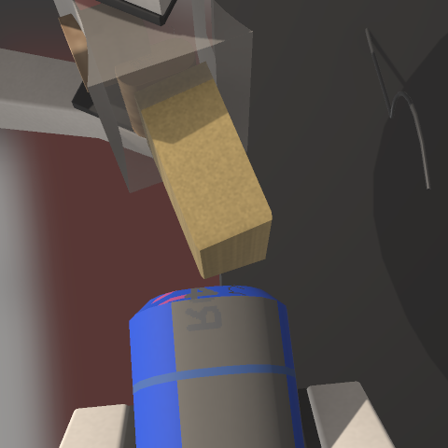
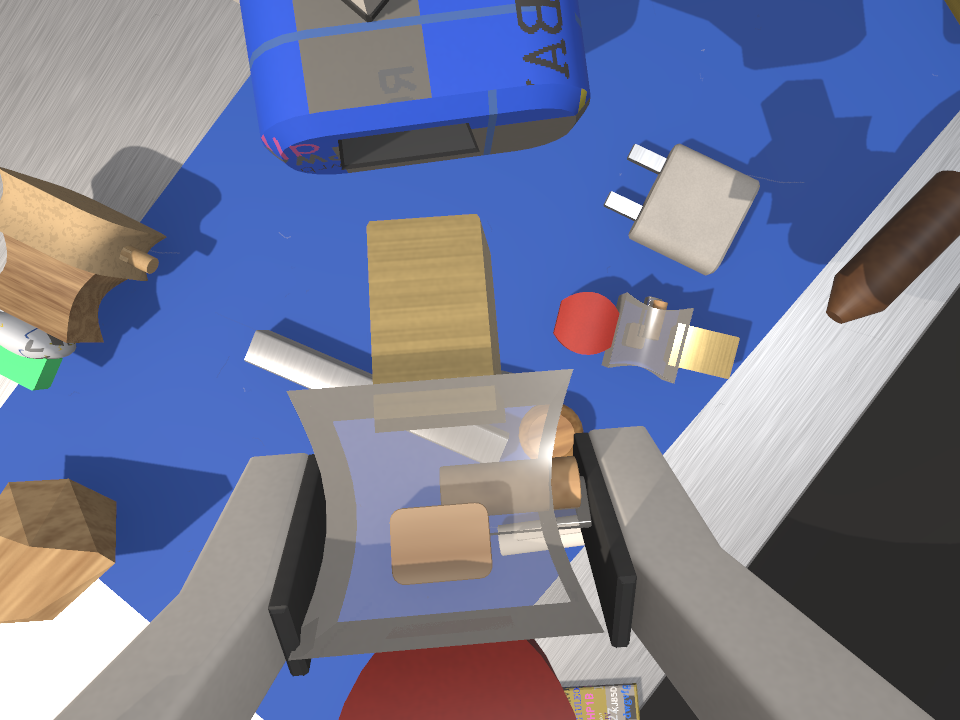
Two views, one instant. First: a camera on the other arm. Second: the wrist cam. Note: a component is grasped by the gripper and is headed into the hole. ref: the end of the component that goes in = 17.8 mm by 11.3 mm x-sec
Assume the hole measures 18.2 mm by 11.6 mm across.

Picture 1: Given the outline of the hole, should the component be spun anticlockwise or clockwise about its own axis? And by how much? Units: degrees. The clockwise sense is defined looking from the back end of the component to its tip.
0 degrees
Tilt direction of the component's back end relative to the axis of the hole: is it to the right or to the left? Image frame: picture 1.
left
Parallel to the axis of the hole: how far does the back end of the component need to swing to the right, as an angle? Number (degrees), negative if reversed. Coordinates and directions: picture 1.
16
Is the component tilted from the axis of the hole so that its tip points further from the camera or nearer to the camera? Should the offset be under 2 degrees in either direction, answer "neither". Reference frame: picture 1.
further
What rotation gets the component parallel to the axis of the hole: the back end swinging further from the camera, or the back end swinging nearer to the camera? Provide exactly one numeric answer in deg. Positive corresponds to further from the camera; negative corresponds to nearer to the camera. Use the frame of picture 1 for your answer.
4
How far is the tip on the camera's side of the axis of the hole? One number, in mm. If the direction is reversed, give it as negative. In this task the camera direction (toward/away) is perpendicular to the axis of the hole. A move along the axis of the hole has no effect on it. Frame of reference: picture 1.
-0.7
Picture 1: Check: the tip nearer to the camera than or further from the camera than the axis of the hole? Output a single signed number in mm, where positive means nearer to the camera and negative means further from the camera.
-0.7
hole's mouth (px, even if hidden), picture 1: (210, 323)
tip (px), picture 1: (235, 253)
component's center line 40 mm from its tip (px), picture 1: (143, 34)
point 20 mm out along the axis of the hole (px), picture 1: (199, 198)
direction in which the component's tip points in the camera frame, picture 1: [0.38, 0.91, -0.17]
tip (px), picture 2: (426, 235)
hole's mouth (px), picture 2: (407, 147)
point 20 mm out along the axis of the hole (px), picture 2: (429, 301)
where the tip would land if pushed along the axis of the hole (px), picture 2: (415, 156)
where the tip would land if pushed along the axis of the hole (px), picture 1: (242, 321)
